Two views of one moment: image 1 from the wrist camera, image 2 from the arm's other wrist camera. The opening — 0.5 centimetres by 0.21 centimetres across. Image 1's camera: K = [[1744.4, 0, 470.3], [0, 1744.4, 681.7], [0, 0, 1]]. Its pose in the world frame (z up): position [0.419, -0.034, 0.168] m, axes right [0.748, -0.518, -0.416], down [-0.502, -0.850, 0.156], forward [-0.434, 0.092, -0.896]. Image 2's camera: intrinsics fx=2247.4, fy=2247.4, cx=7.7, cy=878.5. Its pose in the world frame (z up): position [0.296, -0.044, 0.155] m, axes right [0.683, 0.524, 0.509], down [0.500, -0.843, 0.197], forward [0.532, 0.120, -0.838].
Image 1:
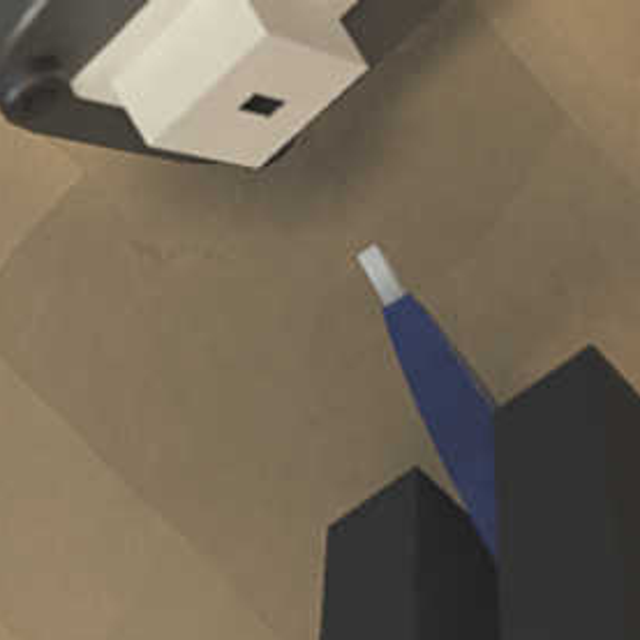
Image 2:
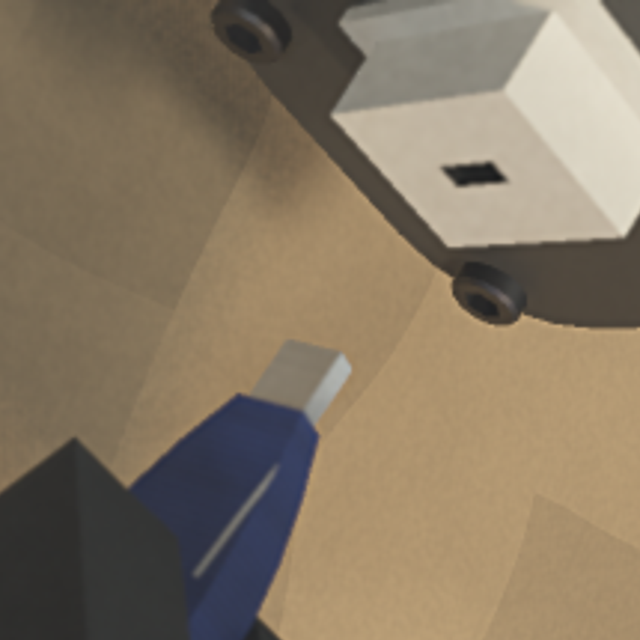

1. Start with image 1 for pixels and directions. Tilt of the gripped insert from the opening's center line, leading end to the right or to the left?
right

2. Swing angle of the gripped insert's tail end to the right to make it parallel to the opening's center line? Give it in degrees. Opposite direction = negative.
2

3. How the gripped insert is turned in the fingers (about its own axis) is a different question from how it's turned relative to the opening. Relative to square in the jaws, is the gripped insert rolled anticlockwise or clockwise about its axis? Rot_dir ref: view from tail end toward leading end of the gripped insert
clockwise

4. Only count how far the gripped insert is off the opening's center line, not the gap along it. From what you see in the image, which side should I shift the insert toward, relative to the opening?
The left

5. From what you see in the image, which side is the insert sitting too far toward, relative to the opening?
The right

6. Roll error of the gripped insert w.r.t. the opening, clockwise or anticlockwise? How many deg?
clockwise, 16°

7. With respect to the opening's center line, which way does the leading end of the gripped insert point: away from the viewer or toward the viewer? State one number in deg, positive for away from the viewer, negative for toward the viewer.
-1

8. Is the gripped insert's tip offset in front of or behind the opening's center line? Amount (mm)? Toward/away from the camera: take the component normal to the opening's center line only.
behind, 3.8 mm
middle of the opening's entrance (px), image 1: [262, 105]
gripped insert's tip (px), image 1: [372, 255]
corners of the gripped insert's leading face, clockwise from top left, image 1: [356, 255], [374, 243], [388, 256], [370, 267]
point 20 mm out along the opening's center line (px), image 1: [391, 314]
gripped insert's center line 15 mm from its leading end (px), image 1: [463, 414]
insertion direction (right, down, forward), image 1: [-0.52, -0.85, 0.09]
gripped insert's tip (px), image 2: [319, 353]
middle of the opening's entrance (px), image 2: [474, 174]
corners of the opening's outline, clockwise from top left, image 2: [438, 166], [492, 160], [511, 182], [456, 187]
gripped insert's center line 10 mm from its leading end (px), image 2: [235, 478]
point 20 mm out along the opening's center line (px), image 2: [312, 434]
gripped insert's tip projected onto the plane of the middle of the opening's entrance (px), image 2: [430, 175]
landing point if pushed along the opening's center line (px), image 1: [285, 114]
